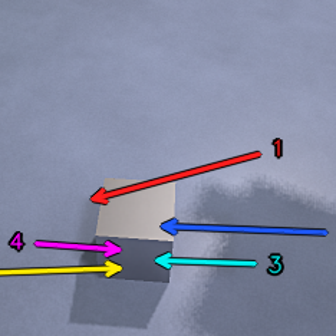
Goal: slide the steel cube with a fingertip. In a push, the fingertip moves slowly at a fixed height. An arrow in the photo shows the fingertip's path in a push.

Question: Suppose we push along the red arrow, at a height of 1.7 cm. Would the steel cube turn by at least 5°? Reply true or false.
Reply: true
